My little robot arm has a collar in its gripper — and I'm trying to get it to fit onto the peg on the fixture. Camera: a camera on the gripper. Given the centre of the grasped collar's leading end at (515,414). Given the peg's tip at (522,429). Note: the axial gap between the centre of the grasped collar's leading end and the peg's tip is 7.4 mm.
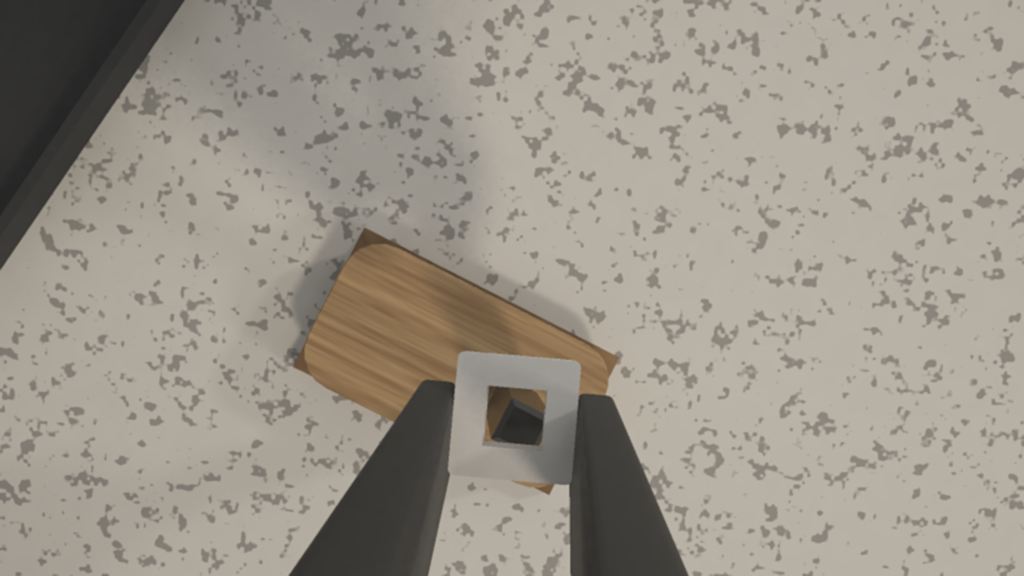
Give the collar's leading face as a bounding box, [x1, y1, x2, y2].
[451, 350, 578, 479]

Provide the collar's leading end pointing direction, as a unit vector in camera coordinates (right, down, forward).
[0.02, 0.06, 1.00]

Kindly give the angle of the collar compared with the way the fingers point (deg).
21°

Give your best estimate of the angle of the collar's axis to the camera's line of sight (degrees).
4°

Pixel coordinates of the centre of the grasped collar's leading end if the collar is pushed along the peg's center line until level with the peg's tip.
(512,408)

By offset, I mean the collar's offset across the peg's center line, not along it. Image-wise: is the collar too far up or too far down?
Too far up

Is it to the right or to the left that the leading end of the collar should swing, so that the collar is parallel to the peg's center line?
left

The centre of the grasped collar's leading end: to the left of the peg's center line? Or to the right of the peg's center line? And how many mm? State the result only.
left, 1.7 mm

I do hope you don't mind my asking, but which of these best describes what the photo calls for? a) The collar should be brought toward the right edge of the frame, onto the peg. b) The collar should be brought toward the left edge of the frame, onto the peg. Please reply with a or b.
a

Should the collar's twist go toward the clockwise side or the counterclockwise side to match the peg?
clockwise

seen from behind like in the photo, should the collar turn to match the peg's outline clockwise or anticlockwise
clockwise

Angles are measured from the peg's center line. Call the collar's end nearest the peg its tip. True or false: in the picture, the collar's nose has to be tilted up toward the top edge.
True

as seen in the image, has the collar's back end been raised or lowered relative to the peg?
it's been raised.
